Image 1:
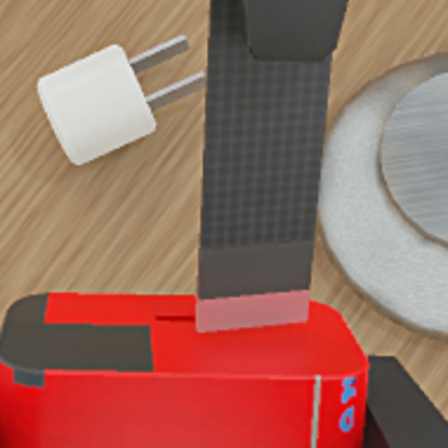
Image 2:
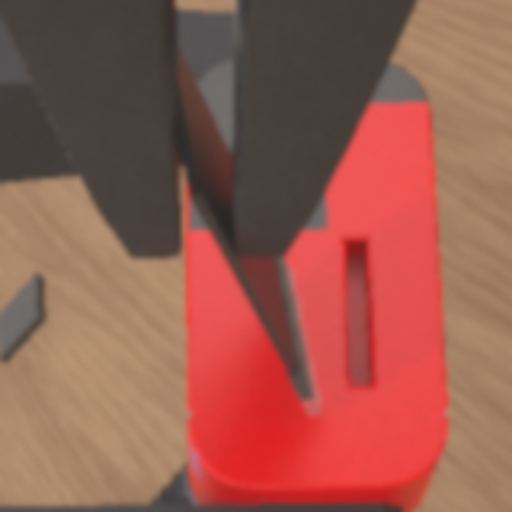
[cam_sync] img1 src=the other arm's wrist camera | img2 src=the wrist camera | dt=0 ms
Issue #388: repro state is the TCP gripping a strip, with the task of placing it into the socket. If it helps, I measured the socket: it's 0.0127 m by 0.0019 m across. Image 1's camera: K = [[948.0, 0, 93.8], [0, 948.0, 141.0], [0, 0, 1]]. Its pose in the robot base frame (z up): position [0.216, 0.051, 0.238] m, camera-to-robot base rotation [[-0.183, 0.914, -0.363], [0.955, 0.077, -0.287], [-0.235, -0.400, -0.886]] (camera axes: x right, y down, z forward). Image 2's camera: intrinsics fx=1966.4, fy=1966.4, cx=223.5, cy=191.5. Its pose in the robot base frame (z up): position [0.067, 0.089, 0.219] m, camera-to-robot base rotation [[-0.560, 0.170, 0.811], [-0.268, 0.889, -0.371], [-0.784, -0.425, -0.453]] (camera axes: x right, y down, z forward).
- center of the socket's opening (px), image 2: [359, 310]
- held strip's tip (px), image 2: [301, 345]
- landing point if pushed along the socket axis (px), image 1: [250, 336]
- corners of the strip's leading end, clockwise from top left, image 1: [195, 326], [303, 315], [306, 321], [198, 332]
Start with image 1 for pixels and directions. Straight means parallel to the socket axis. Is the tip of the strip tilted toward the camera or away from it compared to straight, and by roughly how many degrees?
Away from the camera, 12.0°
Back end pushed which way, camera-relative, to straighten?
Away from the camera.
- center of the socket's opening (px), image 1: [213, 317]
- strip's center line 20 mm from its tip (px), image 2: [255, 255]
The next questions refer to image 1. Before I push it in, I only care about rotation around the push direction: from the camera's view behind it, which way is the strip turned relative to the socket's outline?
Counterclockwise
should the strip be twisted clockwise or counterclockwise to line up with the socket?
clockwise
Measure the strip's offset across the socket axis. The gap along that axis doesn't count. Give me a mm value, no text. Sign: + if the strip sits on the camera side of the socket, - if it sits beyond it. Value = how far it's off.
4.3
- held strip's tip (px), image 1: [251, 323]
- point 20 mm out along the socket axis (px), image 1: [221, 143]
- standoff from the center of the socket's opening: 0.0014 m
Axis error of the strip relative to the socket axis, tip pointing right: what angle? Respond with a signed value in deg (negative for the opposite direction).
-0.6
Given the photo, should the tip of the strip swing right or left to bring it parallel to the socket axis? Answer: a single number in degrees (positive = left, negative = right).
-0.6
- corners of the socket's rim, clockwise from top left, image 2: [344, 238], [367, 238], [373, 384], [350, 385]
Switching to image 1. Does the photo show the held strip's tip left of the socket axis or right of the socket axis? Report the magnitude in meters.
0.0041 m right
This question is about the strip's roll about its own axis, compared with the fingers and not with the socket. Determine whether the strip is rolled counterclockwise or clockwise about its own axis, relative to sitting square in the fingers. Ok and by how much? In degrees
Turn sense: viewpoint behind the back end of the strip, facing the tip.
9.8° counterclockwise
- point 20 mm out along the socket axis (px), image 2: [377, 220]
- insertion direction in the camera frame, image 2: [0.00, 0.38, 0.92]
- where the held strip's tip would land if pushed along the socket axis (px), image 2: [300, 351]
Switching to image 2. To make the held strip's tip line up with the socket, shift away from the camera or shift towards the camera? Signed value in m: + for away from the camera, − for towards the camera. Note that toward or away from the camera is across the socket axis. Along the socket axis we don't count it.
0.0043
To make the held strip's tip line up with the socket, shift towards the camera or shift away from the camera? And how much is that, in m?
0.0043 m away
